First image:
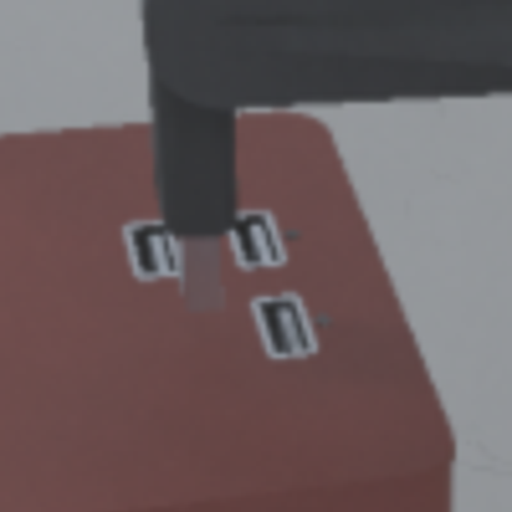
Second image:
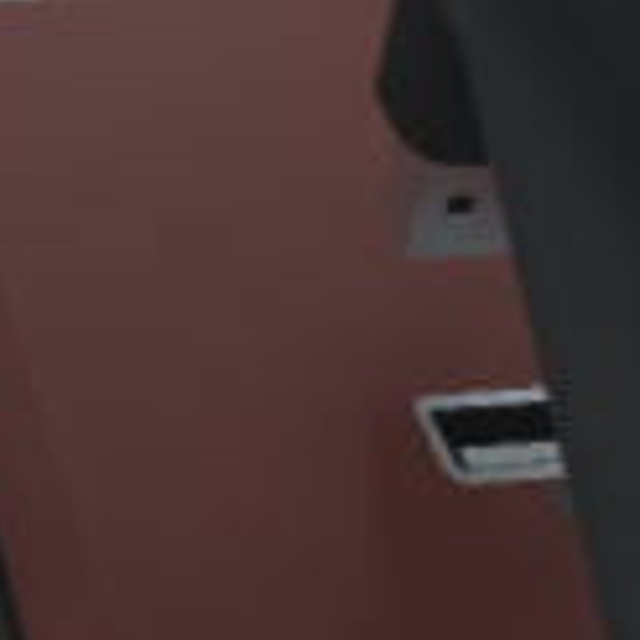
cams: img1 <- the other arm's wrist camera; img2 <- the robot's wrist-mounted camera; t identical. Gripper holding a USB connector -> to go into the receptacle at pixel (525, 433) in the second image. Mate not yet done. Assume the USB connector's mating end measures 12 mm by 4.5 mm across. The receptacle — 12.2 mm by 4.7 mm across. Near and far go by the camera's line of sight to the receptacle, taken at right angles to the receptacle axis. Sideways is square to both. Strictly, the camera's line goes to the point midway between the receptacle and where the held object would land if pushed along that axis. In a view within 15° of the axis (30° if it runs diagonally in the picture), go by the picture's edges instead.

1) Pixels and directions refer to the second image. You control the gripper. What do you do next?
Turn the USB connector 2.7 degrees counterclockwise, as seen from its upper end. Shift the USB connector 7 mm right and 8 mm closer to the camera. Then slide it straight in.
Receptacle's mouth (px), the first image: [284, 326]
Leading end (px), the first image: [199, 285]
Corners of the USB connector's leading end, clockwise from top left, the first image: [176, 260], [211, 258], [222, 310], [186, 313]
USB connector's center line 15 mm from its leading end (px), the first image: [194, 183]
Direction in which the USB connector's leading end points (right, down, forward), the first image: [-0.07, 0.75, 0.66]
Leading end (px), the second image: [467, 231]
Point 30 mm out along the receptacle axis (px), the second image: [624, 129]
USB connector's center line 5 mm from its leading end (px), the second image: [480, 184]
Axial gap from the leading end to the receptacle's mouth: 8 mm
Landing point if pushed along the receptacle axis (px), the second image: [447, 303]
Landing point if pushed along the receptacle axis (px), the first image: [202, 336]
